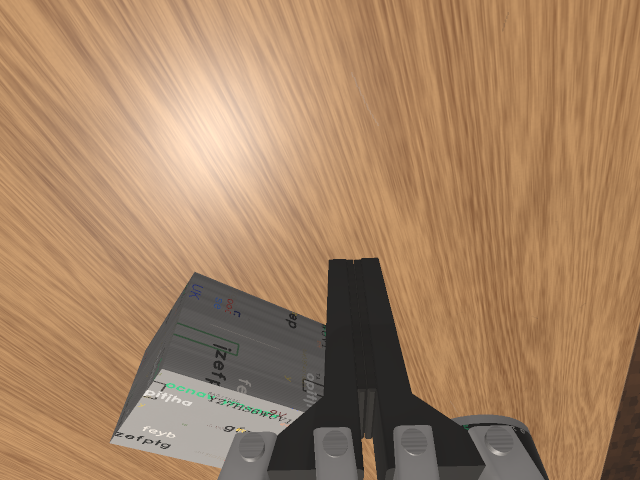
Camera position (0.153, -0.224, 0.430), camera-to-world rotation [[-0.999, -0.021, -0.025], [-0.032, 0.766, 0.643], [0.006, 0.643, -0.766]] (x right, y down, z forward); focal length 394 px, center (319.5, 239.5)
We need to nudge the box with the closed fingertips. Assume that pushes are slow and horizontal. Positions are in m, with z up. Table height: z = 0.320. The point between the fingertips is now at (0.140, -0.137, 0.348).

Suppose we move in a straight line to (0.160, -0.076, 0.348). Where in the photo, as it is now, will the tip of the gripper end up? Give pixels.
(289, 390)

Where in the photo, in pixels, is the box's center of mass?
(242, 385)

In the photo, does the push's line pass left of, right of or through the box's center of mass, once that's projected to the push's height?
Right of it

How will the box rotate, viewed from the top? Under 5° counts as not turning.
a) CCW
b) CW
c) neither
b

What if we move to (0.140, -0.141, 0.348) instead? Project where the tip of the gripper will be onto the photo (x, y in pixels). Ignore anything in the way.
(354, 278)
